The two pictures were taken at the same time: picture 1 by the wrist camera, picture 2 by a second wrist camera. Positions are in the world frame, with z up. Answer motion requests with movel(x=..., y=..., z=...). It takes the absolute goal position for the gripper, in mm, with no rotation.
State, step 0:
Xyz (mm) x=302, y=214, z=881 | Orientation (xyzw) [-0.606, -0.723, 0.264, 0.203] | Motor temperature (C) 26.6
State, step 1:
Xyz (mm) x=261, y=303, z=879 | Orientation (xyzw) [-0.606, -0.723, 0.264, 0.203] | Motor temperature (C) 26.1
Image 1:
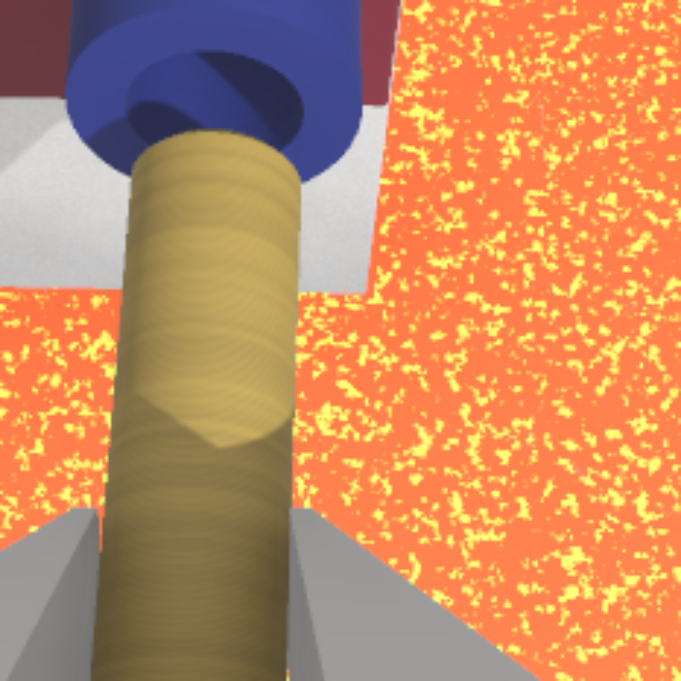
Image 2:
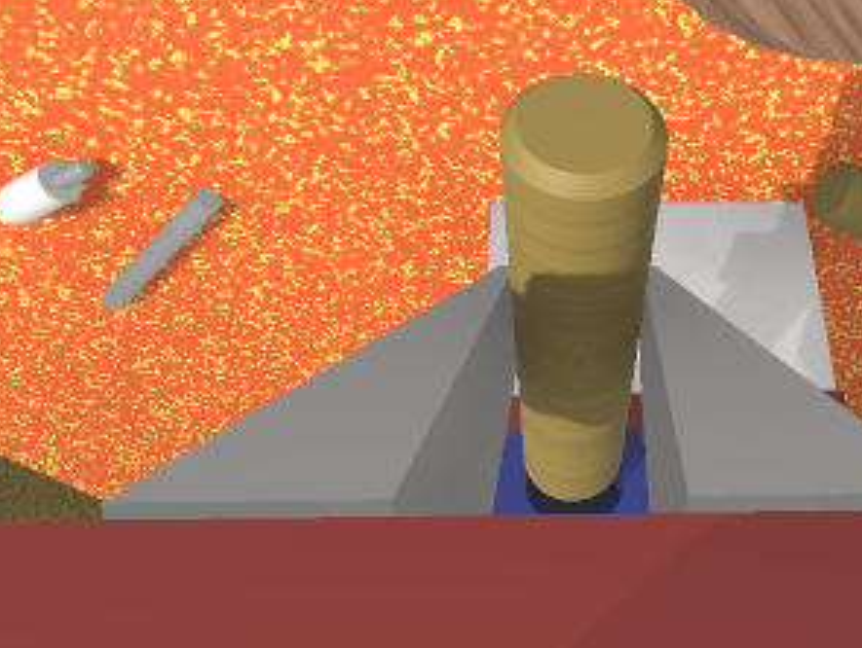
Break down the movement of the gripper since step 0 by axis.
x=-41, y=89, z=-2

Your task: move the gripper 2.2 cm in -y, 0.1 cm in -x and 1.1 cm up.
movel(x=260, y=281, z=890)
